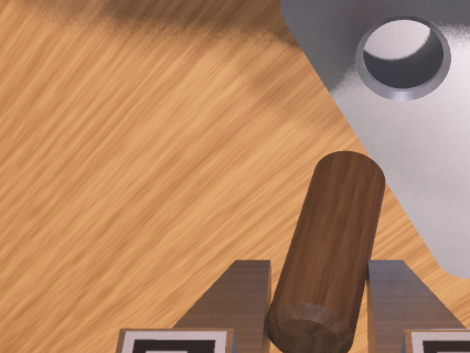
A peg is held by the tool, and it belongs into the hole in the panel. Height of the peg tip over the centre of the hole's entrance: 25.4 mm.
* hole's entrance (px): (402, 60)
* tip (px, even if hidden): (350, 175)
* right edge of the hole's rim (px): (443, 62)
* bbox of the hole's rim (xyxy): [362, 23, 443, 94]
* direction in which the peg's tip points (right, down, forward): [0.20, -0.67, 0.72]
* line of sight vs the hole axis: 30°
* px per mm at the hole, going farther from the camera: 4.0
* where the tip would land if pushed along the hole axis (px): (358, 109)
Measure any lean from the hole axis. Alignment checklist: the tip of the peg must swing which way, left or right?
left
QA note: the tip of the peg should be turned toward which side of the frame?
Left
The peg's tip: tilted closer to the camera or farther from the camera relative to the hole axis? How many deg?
0°
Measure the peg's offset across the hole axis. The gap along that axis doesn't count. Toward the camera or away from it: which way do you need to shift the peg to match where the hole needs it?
Toward
